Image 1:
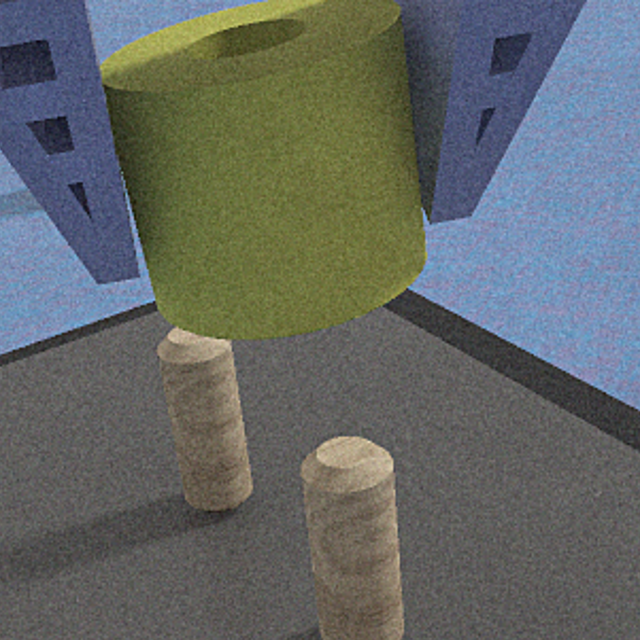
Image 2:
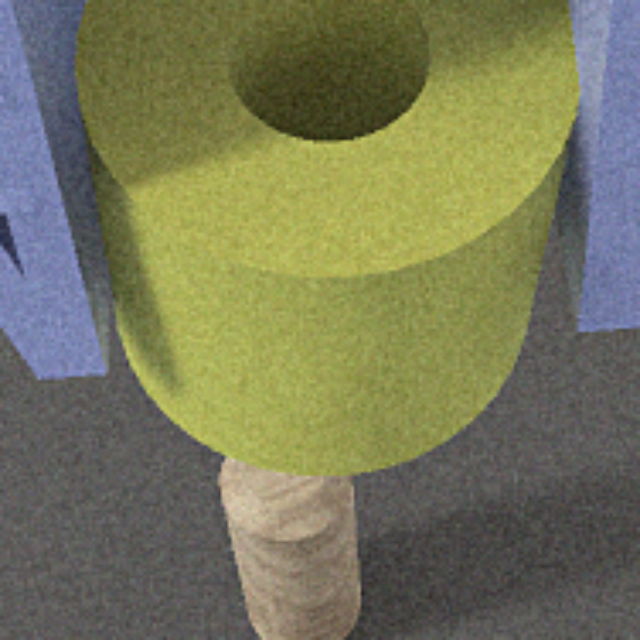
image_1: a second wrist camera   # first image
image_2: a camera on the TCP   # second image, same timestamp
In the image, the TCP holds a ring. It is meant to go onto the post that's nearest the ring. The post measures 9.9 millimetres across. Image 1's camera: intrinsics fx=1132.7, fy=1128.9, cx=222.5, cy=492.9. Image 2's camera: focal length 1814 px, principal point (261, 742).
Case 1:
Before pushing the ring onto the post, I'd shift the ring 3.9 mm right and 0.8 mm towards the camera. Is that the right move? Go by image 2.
Not yet. That move goes the wrong way. Swing the ring's top 4° left, pivoting on its leading end. Shift the ring 3.9 mm left and 0.8 mm towards the camera. Then slide it straight on.
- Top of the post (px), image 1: (345, 451)
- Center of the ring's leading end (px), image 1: (289, 274)
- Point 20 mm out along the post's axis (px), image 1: (329, 279)
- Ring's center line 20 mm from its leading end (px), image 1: (250, 61)
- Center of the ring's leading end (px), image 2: (321, 290)
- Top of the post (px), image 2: (284, 467)
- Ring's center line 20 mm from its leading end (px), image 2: (327, 79)
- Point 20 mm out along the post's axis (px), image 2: (263, 323)
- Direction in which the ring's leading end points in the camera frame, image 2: [0.02, 0.31, 0.95]
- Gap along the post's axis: 21.7 mm
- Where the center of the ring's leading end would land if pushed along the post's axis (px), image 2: (335, 451)
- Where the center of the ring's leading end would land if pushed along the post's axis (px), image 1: (311, 463)
